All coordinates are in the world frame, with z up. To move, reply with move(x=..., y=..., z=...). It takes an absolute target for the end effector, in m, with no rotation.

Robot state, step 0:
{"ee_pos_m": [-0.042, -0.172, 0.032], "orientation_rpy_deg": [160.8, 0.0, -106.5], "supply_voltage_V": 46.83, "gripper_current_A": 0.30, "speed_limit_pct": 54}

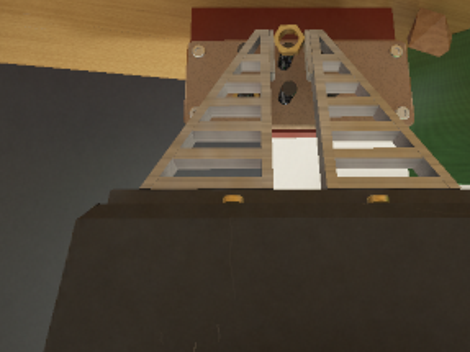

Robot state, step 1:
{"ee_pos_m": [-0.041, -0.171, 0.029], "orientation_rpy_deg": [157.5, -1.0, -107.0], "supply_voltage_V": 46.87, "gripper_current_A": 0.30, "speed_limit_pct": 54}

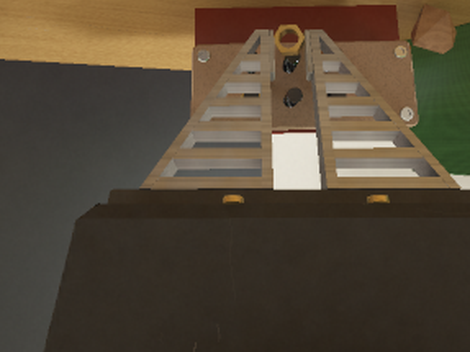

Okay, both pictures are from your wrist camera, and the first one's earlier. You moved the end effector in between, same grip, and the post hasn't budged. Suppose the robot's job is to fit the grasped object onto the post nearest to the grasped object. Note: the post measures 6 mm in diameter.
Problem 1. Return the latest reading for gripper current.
0.30 A
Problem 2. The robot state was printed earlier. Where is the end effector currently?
[-0.041, -0.171, 0.029]
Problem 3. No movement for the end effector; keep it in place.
move(x=-0.041, y=-0.171, z=0.029)
